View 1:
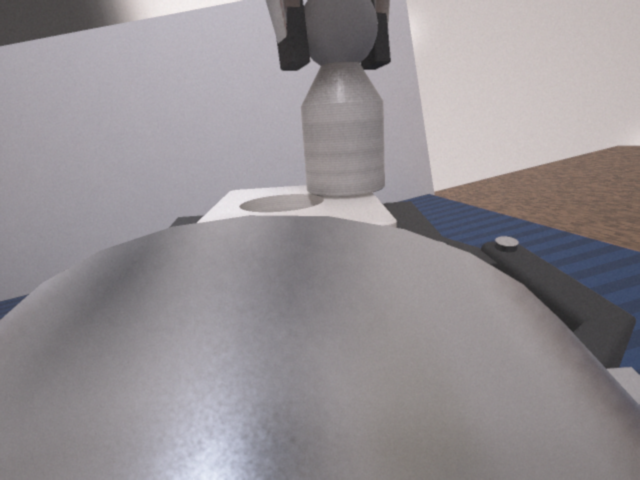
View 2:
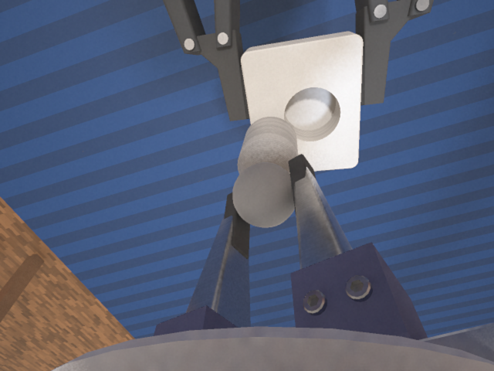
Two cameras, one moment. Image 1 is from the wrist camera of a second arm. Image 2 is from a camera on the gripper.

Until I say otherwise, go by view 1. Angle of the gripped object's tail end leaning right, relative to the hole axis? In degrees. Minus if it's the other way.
0
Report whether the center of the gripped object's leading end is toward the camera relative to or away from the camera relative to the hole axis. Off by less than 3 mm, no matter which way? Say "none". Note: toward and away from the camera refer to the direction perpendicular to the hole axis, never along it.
Away
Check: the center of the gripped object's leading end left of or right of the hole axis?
Right
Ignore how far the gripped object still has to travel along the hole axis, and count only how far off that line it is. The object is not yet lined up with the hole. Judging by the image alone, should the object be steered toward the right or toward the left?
Toward the left
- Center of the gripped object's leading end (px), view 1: (345, 188)
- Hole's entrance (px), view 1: (281, 202)
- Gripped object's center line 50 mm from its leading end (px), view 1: (337, 13)
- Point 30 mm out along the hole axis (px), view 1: (271, 95)
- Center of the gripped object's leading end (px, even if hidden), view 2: (270, 141)
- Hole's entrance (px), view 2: (311, 115)
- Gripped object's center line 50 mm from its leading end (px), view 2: (264, 201)
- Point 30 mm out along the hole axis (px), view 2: (318, 142)
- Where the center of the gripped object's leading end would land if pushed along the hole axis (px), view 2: (270, 140)
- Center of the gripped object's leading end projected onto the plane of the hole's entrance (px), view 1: (345, 191)
